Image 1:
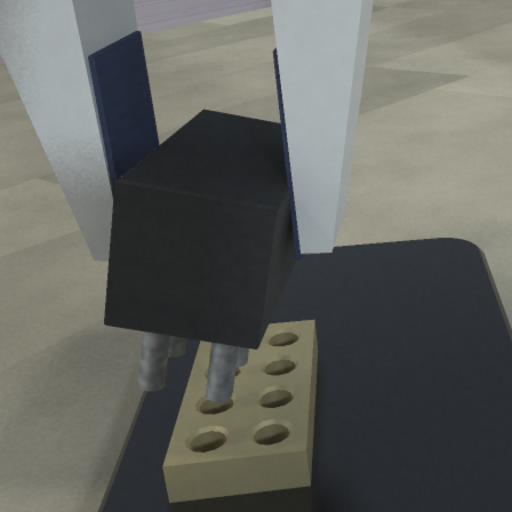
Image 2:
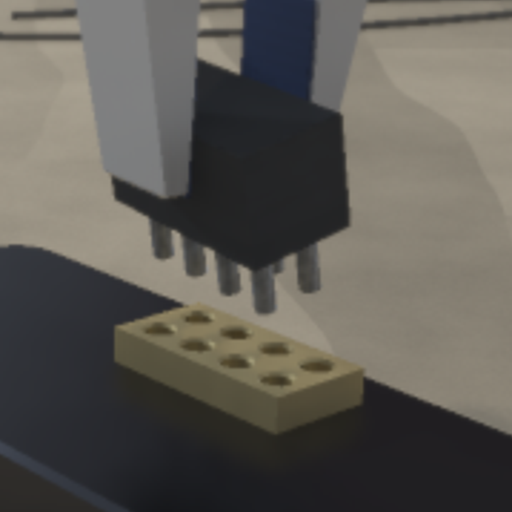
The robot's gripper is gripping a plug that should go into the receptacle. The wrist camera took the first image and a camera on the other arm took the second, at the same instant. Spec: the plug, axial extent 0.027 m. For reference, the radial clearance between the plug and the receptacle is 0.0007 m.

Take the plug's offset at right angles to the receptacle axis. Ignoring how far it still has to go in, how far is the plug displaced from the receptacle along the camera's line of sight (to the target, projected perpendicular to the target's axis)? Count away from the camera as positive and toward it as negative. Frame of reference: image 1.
-3.6 mm
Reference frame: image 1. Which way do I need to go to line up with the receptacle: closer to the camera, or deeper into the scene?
Deeper into the scene.
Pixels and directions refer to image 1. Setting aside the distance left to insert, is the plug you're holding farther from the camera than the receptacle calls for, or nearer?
Nearer
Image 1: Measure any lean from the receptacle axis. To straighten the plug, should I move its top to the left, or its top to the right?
Top to the left
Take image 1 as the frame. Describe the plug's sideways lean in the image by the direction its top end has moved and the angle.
Right, 13.1°
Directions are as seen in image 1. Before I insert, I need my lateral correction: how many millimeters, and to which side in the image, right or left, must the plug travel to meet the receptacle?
4.0 mm, right
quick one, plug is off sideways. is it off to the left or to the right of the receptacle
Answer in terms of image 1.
to the left
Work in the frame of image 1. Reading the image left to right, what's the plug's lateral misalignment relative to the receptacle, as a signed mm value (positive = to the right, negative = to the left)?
-4.0 mm
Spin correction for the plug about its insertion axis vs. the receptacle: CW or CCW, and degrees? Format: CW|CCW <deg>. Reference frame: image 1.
CCW 6.9
